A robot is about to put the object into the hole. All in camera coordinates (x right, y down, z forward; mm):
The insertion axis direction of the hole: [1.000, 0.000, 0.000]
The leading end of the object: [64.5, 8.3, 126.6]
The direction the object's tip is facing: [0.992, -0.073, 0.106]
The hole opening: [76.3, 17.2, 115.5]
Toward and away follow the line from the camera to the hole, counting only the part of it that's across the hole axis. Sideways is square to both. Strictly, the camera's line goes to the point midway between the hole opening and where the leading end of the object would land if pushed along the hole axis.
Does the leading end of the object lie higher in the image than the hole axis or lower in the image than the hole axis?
higher

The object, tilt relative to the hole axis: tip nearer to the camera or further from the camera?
further

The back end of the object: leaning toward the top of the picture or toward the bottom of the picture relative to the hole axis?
down

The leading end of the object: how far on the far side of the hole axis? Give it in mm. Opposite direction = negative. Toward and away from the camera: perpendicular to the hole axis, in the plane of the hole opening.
+10.1
